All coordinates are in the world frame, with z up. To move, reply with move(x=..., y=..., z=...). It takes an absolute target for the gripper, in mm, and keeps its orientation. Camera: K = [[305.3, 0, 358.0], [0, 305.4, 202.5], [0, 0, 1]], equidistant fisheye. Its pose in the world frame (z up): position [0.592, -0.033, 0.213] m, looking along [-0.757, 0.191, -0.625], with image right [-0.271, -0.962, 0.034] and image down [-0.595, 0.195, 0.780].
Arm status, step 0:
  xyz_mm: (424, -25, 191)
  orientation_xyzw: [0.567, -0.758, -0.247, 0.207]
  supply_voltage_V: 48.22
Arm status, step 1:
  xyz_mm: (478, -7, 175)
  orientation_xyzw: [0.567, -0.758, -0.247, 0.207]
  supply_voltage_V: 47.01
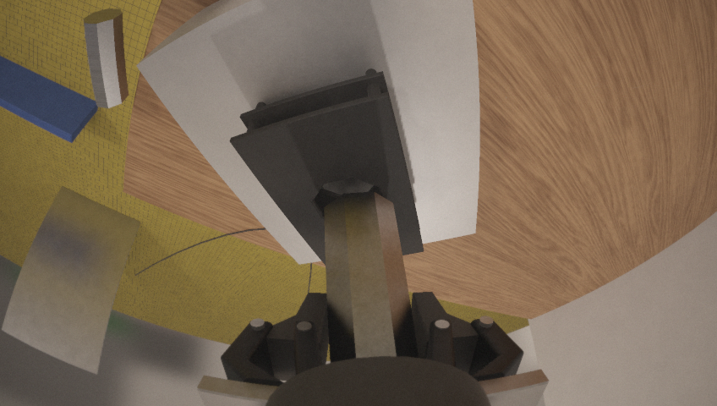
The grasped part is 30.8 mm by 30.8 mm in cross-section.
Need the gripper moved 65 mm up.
move(x=478, y=-7, z=240)
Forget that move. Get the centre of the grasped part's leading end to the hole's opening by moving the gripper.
move(x=477, y=-2, z=167)
